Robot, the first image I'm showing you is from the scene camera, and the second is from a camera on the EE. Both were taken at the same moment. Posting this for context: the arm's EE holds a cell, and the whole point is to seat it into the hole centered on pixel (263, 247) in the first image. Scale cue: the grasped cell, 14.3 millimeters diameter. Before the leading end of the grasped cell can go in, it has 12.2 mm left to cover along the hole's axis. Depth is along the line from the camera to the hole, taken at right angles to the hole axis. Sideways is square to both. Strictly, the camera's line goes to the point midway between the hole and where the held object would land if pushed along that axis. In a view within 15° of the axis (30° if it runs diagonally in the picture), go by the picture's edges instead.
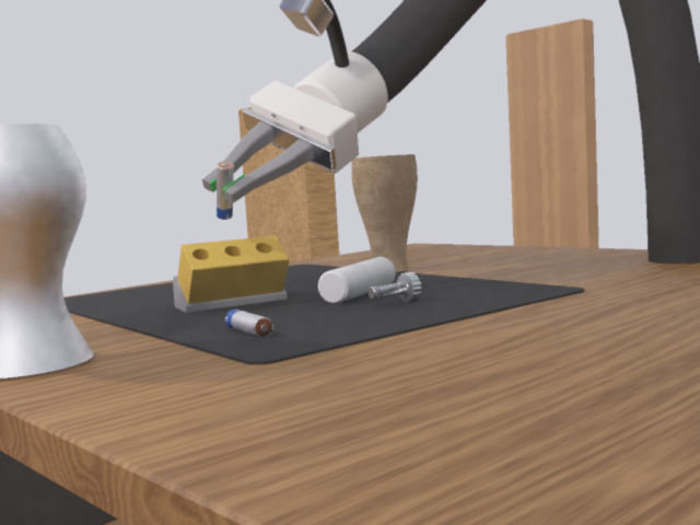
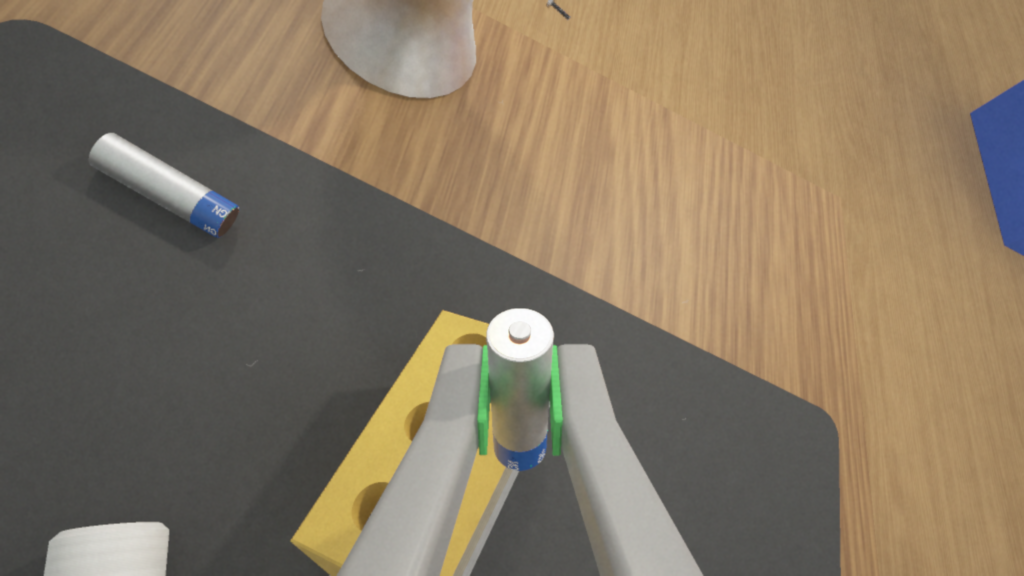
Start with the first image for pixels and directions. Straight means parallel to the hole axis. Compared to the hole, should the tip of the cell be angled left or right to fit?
Left.
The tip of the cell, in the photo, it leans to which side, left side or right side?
right
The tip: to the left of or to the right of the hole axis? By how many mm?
left, 38.5 mm
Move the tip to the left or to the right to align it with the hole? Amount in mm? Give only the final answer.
right, 38.5 mm
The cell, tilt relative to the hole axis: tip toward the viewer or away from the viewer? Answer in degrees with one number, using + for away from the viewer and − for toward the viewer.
-4
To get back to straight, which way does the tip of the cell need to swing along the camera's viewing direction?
Away from the camera
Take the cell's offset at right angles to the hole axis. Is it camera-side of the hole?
No.
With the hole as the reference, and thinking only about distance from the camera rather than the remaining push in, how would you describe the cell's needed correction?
Closer to the camera
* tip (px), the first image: (224, 215)
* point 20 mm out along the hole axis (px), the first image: (267, 229)
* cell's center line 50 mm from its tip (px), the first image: (225, 164)
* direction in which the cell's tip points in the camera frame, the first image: [-0.10, 0.83, 0.56]
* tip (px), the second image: (519, 446)
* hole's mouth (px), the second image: (376, 506)
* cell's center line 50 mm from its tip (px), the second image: (519, 333)
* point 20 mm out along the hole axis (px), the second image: (353, 477)
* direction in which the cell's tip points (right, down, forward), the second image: [0.00, 0.68, 0.73]
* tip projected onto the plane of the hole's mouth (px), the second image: (525, 466)
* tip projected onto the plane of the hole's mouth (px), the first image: (222, 226)
